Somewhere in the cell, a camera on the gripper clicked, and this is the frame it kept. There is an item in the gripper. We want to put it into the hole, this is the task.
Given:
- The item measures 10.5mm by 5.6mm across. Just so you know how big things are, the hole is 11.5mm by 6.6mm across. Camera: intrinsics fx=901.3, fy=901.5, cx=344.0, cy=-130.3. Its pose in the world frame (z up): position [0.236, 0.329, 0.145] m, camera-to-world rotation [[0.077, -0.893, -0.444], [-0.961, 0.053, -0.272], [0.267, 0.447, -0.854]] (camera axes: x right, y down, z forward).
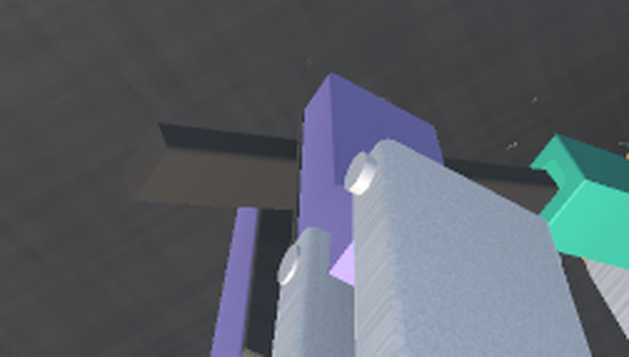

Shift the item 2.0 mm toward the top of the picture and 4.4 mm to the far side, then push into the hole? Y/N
No. Tilt the item's back end 7 deg toward the top of the picture and 10 deg to the far side, pivoting on its tip. Then make that move, and push it straight in.
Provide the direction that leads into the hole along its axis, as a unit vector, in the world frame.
[-0.47, -0.88, 0.00]
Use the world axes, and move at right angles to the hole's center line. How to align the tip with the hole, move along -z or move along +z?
-z
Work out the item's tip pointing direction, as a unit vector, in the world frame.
[-0.46, -0.86, -0.20]
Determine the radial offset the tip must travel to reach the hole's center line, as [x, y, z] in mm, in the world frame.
[-0.7, 0.4, -4.7]
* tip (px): [536, 196]
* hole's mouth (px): [544, 187]
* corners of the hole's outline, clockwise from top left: [552, 156], [567, 179], [535, 219], [521, 195]
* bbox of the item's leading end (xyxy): [513, 167, 560, 226]
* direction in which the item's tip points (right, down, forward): [0.74, 0.28, 0.61]
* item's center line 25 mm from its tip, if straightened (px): [441, 168]
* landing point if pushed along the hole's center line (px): [556, 202]
